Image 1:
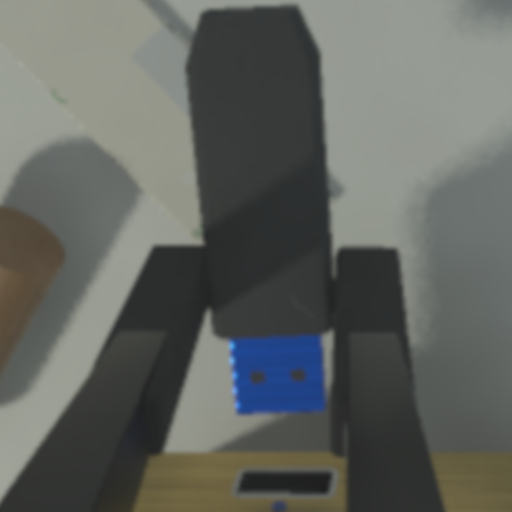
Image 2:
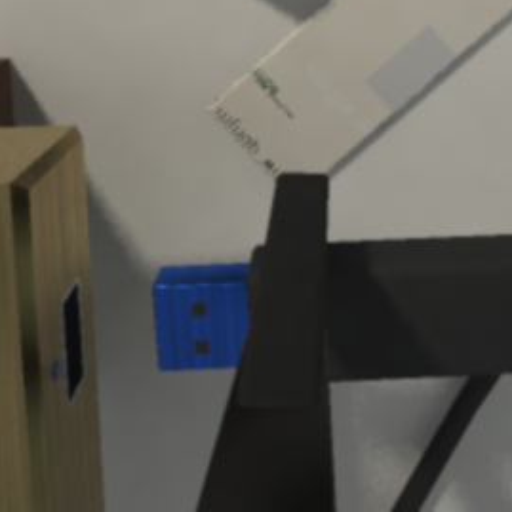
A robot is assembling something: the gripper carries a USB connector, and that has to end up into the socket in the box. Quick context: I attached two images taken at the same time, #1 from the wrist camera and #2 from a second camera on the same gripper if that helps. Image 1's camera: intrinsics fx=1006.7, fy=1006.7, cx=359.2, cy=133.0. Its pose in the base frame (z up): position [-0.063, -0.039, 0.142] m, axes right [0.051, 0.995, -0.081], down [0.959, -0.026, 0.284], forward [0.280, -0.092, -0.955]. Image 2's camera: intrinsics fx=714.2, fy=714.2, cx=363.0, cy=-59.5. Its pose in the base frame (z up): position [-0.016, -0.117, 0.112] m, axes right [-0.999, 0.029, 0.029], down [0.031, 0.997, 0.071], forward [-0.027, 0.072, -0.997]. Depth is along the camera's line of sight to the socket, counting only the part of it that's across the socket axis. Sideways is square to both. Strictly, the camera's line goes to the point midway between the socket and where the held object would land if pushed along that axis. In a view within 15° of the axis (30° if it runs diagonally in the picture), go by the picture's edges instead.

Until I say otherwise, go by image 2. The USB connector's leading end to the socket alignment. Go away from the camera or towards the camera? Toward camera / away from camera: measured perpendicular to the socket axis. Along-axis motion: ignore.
towards

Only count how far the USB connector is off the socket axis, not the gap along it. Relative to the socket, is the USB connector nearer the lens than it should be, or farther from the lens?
Farther

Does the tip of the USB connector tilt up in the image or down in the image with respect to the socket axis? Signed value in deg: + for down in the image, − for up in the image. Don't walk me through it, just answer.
0

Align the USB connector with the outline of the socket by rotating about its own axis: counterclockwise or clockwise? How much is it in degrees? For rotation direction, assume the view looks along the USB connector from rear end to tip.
clockwise, 5°
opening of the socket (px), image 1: (285, 482)
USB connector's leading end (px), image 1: (282, 405)
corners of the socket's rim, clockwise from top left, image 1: (243, 471), (333, 471), (329, 494), (235, 494)
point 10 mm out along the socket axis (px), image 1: (279, 417)
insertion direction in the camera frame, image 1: [0.05, 0.96, 0.28]
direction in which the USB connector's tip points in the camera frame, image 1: [0.05, 0.96, 0.28]
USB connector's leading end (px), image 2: (159, 318)
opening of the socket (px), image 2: (73, 341)
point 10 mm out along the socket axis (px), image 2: (154, 337)
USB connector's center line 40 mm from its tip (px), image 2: (469, 304)
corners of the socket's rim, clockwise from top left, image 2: (77, 280), (83, 375), (68, 404), (61, 304)
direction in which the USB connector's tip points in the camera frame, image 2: [-1.00, 0.03, -0.03]
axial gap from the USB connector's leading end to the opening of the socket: 0.0097 m
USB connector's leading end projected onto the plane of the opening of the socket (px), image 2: (83, 321)
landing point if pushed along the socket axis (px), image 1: (287, 466)
